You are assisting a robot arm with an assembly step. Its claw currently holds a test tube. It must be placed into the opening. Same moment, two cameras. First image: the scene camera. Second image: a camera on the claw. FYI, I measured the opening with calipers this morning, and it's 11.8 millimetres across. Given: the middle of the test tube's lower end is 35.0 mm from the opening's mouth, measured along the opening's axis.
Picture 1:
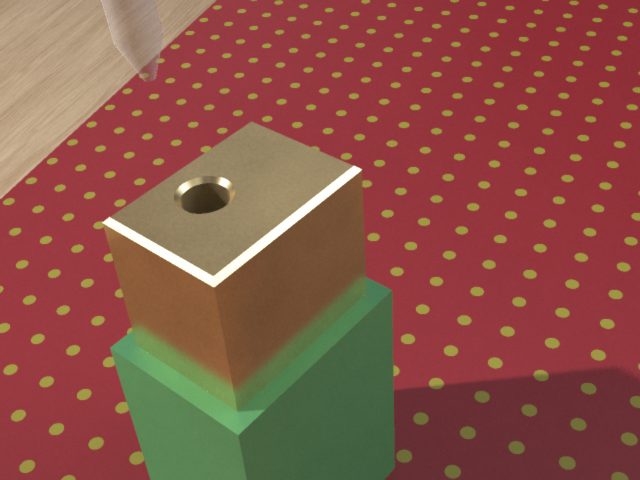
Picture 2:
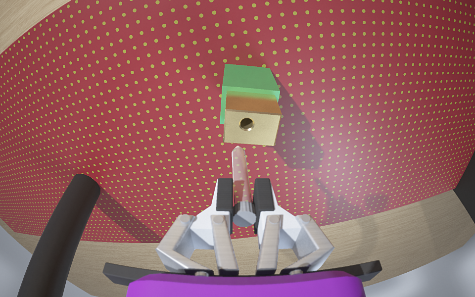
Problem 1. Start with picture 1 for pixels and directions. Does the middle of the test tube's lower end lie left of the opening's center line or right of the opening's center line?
Left

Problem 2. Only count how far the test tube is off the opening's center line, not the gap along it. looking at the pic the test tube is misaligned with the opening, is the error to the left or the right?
to the left

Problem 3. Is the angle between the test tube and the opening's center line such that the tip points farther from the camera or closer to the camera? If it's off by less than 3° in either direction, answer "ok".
Closer

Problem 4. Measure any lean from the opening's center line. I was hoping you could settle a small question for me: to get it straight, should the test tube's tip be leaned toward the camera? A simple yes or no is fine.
No

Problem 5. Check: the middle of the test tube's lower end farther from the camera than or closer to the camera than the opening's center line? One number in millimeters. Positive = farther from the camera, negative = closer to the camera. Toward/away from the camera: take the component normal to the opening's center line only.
-5

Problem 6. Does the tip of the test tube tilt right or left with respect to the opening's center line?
Right

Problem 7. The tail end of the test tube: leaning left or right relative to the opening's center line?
Left

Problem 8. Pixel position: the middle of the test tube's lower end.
(149, 78)

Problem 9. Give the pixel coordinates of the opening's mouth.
(204, 194)

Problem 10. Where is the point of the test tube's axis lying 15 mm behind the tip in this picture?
(130, 8)

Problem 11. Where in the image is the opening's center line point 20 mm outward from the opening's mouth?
(191, 122)

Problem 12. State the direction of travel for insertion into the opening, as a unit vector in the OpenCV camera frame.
[0.06, 0.76, 0.65]

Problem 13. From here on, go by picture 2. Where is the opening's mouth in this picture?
(246, 124)

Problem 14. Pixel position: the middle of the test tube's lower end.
(237, 147)

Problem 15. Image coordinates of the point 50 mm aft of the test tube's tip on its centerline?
(241, 189)

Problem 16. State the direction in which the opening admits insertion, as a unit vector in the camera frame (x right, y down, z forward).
[0.00, -0.61, 0.79]

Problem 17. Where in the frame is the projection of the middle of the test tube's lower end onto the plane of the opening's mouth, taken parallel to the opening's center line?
(237, 123)

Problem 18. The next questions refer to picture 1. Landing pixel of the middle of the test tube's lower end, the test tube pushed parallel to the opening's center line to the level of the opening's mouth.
(177, 213)

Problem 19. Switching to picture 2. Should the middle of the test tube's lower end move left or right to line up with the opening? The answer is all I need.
Right

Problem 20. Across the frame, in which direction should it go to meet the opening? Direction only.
right
